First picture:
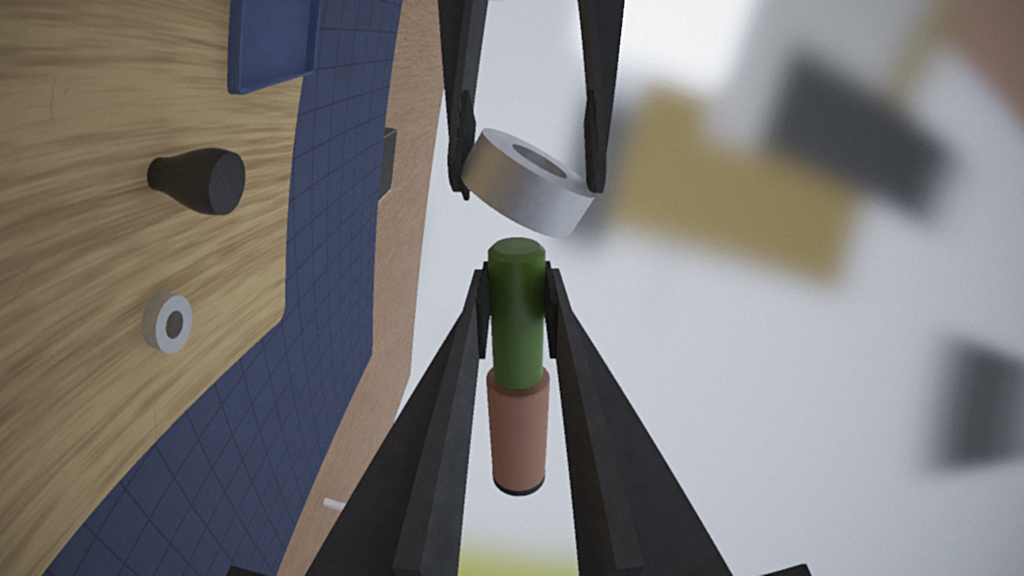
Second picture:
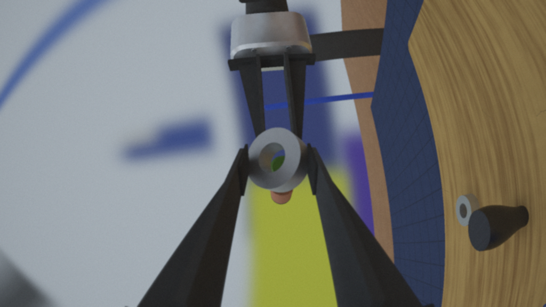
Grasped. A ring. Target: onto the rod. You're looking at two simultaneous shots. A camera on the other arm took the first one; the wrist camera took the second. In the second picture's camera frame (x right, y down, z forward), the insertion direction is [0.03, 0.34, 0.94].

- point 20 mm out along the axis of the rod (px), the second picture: [283, 158]
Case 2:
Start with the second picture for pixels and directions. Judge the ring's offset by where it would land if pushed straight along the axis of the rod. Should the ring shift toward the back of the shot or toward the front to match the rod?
Toward the back
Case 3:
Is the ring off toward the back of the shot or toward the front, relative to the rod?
Toward the front
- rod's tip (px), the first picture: [516, 245]
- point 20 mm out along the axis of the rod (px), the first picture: [515, 187]
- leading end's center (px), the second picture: [283, 163]
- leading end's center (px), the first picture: [516, 200]
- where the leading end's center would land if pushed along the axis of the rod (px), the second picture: [282, 169]
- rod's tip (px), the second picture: [282, 166]
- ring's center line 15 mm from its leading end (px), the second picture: [271, 157]
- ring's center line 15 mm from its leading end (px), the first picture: [539, 161]
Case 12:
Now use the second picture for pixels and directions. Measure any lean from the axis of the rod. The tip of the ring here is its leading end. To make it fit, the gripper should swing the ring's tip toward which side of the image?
Left
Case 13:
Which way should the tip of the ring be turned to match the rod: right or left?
Left
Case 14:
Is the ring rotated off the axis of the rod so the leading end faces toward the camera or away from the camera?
away
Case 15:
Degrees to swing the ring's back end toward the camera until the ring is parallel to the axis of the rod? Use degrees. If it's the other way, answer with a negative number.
-2
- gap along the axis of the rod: 15.2 mm
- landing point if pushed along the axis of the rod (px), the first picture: [516, 243]
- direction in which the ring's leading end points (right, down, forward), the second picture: [0.53, 0.29, 0.80]
